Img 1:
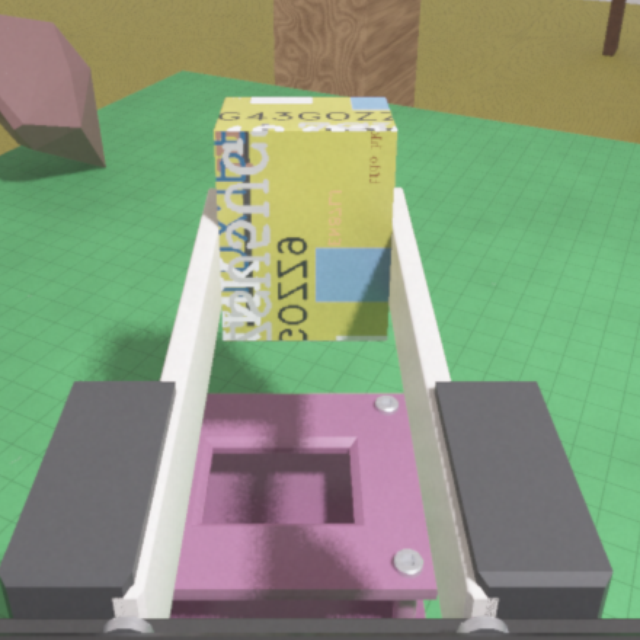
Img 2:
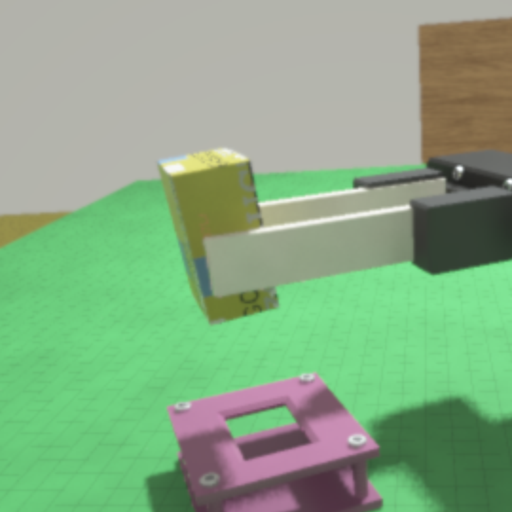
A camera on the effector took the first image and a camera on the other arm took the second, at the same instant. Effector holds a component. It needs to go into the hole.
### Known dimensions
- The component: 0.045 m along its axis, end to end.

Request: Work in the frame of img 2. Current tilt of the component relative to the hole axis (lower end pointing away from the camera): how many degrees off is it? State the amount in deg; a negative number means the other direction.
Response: 1
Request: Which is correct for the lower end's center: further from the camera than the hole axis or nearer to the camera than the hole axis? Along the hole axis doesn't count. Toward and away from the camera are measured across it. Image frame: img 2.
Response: further
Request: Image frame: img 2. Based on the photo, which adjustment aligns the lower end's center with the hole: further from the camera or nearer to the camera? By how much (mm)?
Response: 5.5 mm nearer
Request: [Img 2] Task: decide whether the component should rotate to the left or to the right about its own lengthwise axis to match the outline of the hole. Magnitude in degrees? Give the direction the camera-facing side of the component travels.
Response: 0°
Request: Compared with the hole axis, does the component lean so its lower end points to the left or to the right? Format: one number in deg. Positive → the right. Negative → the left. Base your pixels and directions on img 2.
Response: 4
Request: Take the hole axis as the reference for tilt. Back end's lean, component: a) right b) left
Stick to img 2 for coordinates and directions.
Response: b
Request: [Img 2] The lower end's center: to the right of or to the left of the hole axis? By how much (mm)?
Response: 4.2 mm left
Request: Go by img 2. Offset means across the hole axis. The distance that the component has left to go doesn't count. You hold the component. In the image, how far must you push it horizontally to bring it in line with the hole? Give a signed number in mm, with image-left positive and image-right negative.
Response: -4.2 mm
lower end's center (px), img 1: (305, 313)
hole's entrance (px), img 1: (279, 478)
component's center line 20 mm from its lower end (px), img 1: (305, 229)
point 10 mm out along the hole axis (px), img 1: (279, 446)
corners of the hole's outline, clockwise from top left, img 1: (212, 442), (349, 442), (355, 518), (201, 518)
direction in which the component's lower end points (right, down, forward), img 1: [0.00, 0.92, 0.38]
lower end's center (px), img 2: (234, 301)
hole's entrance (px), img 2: (265, 426)
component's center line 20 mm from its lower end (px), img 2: (220, 242)
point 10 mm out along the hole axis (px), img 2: (262, 401)
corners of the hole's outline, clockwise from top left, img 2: (222, 413), (284, 398), (313, 440), (244, 458)
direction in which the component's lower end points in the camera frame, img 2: [0.13, 0.87, 0.48]
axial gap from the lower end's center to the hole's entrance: 45.1 mm
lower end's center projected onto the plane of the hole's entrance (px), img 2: (253, 420)
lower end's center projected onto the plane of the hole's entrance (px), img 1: (305, 468)
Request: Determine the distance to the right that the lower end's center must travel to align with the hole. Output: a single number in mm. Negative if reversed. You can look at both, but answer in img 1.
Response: -6.2
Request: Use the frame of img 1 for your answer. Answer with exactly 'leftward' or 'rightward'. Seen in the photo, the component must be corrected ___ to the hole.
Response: leftward
